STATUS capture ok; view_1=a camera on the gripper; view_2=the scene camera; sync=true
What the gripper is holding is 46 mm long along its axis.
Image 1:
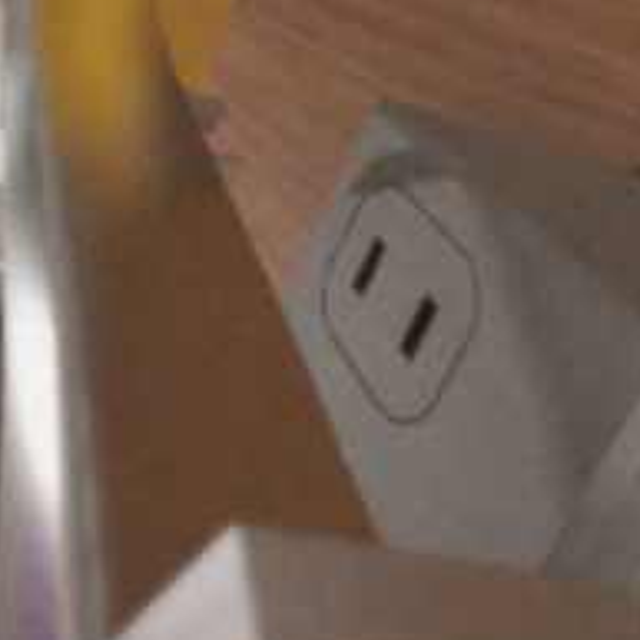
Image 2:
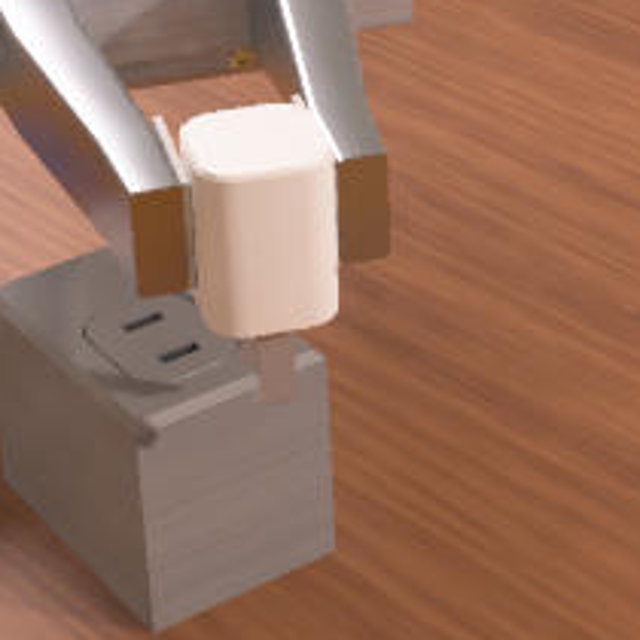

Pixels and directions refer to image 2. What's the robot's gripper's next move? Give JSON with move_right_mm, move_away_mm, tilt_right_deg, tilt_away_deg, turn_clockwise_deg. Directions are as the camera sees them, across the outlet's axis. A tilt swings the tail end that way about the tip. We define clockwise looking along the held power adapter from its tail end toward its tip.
{"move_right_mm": -18.3, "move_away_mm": 31.3, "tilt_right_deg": 0, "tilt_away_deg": 0, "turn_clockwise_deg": -20}
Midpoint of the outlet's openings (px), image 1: [392, 295]
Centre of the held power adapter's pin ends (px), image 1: [226, 146]
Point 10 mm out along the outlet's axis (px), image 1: [321, 278]
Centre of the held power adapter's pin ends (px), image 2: [269, 381]
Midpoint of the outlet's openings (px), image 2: [160, 336]
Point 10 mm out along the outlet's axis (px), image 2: [156, 289]
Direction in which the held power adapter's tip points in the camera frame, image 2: [0.04, 0.88, 0.47]
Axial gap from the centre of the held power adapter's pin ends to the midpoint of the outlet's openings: 9.6 mm
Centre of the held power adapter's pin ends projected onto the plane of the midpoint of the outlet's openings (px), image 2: [271, 428]
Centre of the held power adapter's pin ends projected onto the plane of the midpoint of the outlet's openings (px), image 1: [281, 161]
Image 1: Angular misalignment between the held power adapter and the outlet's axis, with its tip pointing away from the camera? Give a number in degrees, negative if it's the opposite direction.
0
